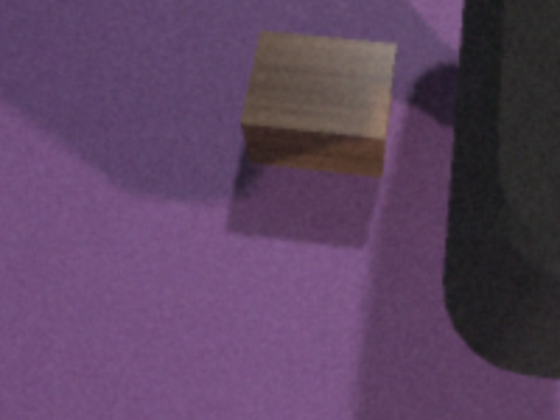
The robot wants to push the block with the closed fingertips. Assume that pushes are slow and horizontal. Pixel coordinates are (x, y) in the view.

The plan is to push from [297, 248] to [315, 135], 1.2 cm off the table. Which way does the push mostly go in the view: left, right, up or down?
up

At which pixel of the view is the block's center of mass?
[321, 104]

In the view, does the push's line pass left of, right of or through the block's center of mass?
Through it

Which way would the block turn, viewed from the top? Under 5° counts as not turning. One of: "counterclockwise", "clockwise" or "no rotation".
no rotation
